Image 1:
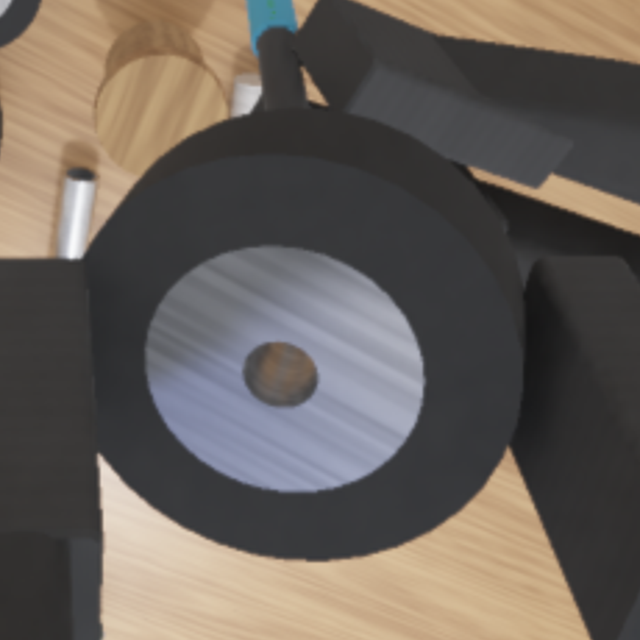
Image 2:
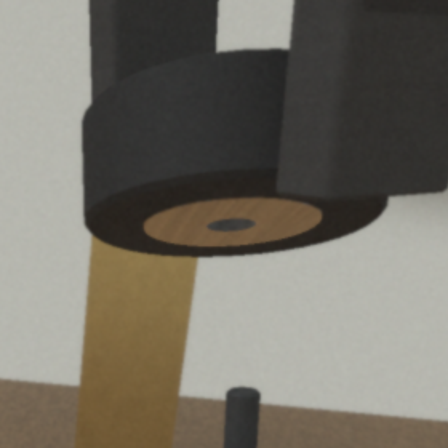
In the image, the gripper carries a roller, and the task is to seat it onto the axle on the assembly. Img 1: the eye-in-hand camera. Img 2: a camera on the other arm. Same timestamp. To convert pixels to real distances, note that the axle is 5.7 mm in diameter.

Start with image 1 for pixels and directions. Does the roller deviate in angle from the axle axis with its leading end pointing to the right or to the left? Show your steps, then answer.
Leading end at (303, 310)
10 mm back along its center line: (287, 355)
If it were straight, that would be at (312, 368)
The difference has a component of 22.4 px to the left
At about 10.27 px/mm, that's 22.4 / 10.27 = 2.2 mm
Its tail end leans asin(2.2 / 10) = 13° that way, so its leading end points to the right
Final answer: Right
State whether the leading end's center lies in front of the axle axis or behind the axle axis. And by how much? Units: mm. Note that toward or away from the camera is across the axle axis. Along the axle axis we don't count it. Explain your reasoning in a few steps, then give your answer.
Image 1: leading end at (303, 310), axle at (296, 165)
Image 2: leading end at (231, 225), axle at (243, 390)
Let g be the gap along the axis, d the offset away from image 1's camera, and s the offset to the right in image 1
s ≈ -1.8 mm
In image 1 it looks 14.9 mm out along the axis: 0.49 g + 0.87 d + 0.01 s = 14.9
In image 2 it looks 24.2 mm out along the axis: 0.97 g - 0.19 d - 0.15 s = 24.2
Solving: g = 25.2 mm, d = 2.9 mm
Final answer: 2.9 mm behind
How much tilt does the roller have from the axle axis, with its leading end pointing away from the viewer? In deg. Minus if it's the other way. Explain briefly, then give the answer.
Leading end at (303, 310)
10 mm back along its center line: (287, 355)
If it were straight, that would be at (312, 368)
The difference has a component of 14.5 px toward the viewer
At about 8.03 px/mm, that's 14.5 / 8.03 = 1.8 mm
Its tail end leans asin(1.8 / 10) = 10° that way, so its leading end points away from the viewer
Final answer: 10
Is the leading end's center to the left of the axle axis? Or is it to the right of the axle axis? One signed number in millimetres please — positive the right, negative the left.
-1.8
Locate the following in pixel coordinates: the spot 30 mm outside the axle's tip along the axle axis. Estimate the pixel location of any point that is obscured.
(321, 310)
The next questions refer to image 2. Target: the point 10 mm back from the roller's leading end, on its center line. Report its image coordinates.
(231, 154)
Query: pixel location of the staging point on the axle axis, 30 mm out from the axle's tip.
(255, 190)
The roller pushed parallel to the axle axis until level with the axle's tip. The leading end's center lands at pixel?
(223, 391)
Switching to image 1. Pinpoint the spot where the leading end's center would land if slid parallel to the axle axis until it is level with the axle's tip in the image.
(285, 189)
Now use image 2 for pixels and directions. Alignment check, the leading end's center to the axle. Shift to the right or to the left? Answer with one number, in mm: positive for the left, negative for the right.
-3.3
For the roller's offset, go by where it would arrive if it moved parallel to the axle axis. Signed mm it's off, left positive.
3.3 mm
